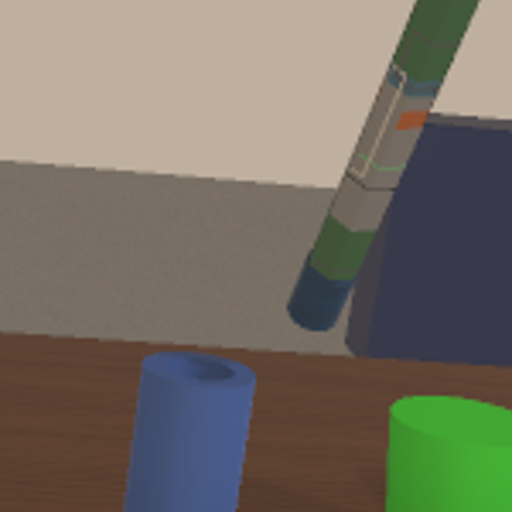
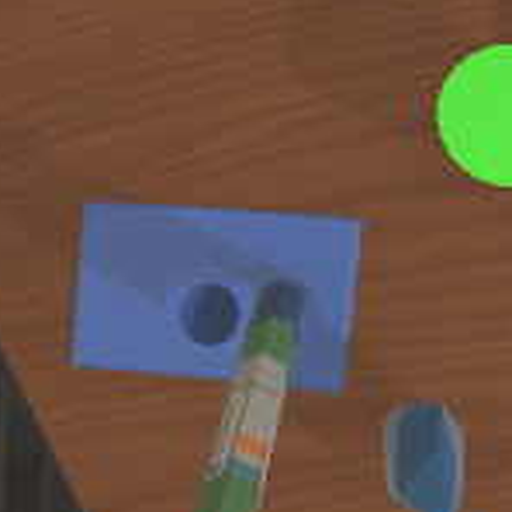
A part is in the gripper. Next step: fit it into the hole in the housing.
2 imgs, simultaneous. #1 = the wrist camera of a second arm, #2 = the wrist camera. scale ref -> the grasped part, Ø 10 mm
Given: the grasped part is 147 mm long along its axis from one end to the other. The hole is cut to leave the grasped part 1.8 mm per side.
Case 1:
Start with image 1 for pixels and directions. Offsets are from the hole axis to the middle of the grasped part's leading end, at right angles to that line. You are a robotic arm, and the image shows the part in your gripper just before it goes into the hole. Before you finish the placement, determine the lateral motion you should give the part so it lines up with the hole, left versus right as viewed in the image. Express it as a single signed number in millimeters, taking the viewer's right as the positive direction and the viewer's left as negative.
-19.3 mm

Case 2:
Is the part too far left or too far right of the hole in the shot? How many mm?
Right, 19.3 mm

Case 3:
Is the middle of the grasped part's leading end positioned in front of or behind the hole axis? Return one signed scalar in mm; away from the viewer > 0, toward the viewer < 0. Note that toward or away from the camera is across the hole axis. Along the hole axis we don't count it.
4.4

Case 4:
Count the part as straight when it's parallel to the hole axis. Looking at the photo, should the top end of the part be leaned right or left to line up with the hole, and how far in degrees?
Left, 9°

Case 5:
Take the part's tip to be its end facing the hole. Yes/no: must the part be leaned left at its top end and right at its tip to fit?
yes

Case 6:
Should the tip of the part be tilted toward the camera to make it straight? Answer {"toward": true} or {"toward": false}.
{"toward": true}

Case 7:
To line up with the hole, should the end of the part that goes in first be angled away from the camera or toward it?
toward
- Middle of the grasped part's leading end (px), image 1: (311, 315)
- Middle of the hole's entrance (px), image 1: (199, 369)
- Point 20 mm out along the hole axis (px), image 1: (213, 266)
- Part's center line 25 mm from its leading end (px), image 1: (351, 222)
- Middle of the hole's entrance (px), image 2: (209, 314)
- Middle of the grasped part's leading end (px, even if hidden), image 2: (281, 300)
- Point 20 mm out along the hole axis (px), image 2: (175, 314)
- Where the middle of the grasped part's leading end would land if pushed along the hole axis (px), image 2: (298, 301)
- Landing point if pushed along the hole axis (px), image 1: (301, 377)

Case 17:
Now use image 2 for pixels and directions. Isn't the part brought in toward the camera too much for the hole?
Yes

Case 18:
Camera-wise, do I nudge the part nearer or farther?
farther

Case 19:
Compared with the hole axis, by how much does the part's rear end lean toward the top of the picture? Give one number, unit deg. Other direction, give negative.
-31

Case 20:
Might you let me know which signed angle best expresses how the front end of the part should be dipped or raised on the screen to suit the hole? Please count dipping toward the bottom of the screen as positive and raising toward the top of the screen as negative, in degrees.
+31°
